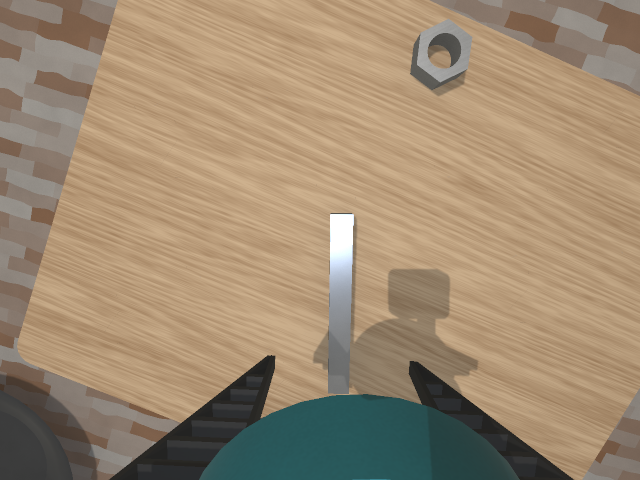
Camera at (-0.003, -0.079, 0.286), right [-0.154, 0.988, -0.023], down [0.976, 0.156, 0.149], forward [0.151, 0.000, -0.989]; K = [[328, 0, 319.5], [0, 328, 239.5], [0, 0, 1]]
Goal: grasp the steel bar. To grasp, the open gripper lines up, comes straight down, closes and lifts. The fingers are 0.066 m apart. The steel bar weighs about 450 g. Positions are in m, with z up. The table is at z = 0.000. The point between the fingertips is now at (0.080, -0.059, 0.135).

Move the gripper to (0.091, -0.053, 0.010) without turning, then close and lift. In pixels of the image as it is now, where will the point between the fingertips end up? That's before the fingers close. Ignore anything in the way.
(340, 302)

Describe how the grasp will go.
It's held firmly, and lifts cleanly.

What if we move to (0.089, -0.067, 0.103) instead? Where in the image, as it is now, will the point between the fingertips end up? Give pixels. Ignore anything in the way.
(323, 348)

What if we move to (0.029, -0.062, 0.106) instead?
(348, 253)
